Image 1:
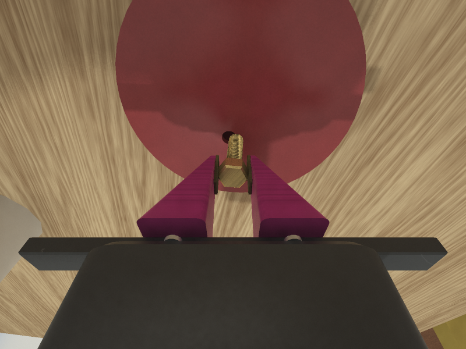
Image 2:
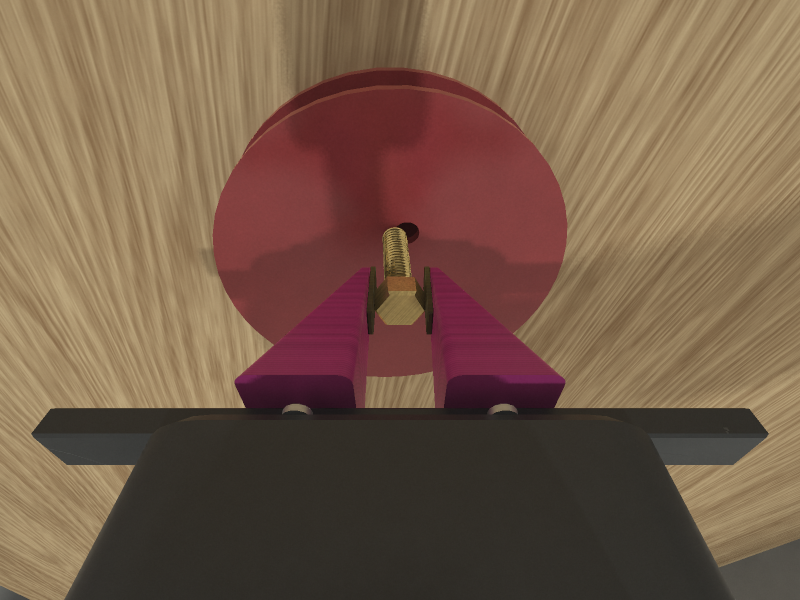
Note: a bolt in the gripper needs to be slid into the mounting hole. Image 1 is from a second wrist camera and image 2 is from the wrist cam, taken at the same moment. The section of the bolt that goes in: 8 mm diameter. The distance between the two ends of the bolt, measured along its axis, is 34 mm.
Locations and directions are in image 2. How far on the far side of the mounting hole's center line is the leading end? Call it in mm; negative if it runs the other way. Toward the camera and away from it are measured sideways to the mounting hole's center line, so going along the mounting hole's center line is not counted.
-0.4
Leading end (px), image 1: (236,139)
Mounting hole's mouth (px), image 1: (229,137)
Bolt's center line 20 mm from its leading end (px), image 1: (234,160)
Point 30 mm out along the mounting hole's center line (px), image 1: (224,170)
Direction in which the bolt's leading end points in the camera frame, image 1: [0.06, -0.63, 0.78]
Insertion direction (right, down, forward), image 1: [0.06, -0.64, 0.77]
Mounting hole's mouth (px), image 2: (406,233)
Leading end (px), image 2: (394,236)
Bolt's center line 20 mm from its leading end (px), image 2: (397,276)
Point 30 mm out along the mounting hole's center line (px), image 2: (414,294)
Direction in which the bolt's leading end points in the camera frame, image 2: [-0.06, -0.69, 0.72]
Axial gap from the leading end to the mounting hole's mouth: 1.9 mm
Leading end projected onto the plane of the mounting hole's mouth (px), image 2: (394,233)
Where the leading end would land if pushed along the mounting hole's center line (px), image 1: (236,137)
